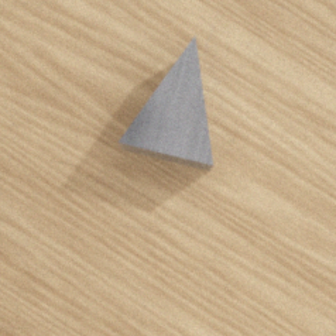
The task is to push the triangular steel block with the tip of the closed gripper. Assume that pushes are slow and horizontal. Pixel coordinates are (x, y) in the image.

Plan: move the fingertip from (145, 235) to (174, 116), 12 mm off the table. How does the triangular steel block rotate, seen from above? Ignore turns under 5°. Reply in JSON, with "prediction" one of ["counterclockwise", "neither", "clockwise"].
{"prediction": "neither"}
